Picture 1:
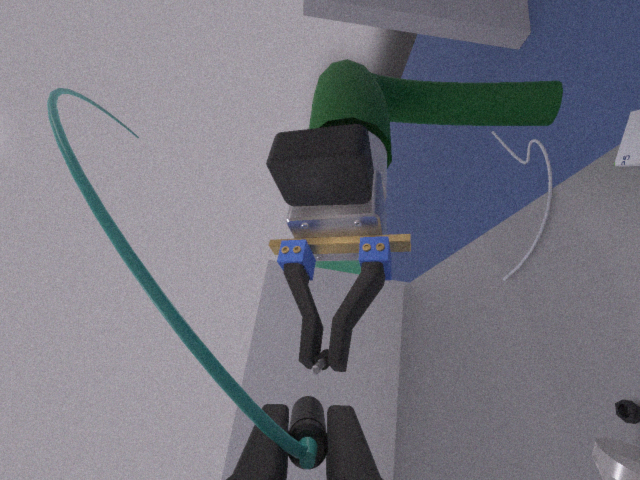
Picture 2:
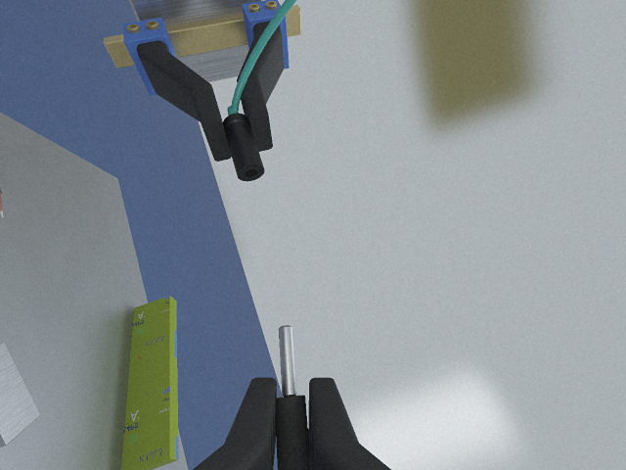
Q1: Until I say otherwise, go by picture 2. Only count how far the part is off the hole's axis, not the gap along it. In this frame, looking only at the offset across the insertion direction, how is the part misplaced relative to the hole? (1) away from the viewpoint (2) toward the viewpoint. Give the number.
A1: 2

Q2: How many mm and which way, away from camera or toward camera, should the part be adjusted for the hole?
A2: 2.1 mm away from the camera.

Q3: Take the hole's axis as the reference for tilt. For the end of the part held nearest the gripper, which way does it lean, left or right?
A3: left

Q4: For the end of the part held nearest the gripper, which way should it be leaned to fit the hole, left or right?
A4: right

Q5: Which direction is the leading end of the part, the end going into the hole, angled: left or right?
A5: right

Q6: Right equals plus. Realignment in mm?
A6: 3.2 mm

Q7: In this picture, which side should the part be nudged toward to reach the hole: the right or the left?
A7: It should be nudged toward the right.

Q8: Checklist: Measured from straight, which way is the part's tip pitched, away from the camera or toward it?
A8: The tip is pitched 3° away from the camera.

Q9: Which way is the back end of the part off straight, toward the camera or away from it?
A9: Toward the camera, by 3°.
